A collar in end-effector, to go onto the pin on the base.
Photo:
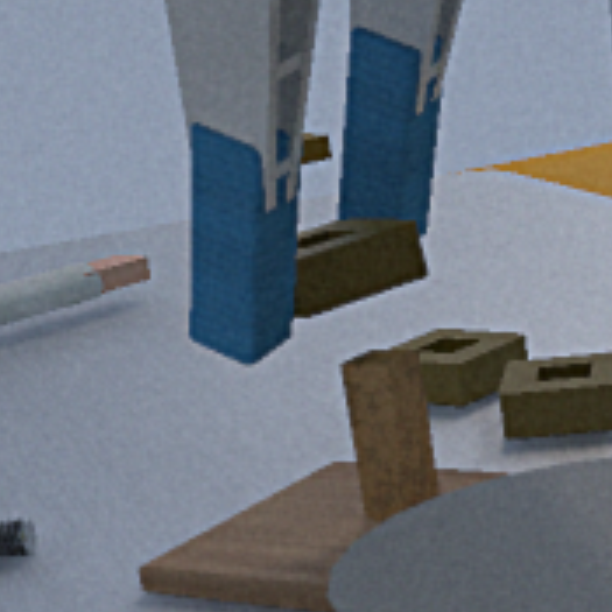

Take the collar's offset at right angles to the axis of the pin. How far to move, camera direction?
8 mm toward the camera.

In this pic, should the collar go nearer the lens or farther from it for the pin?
Nearer

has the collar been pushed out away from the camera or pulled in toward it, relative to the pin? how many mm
pushed out away from the camera, 8 mm

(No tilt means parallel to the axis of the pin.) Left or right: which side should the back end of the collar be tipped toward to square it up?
Right

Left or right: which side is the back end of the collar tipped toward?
Left

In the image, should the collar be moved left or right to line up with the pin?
Right
